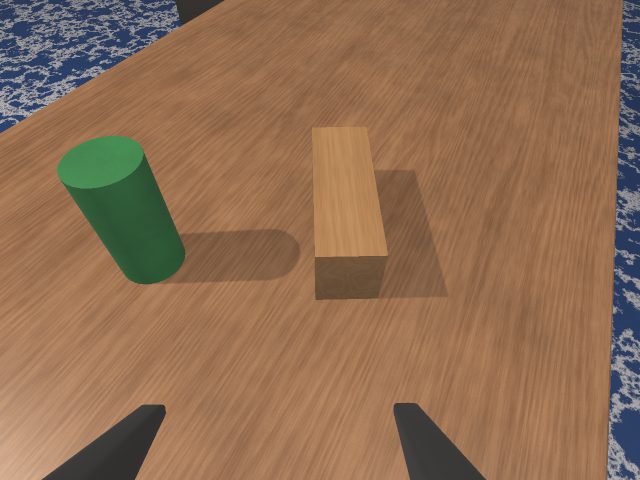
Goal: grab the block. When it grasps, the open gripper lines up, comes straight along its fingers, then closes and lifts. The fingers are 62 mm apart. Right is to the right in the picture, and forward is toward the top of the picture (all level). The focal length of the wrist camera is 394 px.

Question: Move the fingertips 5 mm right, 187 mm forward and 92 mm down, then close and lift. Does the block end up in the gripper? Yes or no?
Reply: No

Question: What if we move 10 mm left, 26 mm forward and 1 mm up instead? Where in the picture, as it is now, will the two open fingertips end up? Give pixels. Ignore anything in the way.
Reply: [153, 321] and [353, 320]

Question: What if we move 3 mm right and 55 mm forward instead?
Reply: [210, 250] and [382, 249]

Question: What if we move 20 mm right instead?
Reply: [238, 410] and [465, 409]

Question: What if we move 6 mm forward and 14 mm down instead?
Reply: [184, 405] and [384, 403]
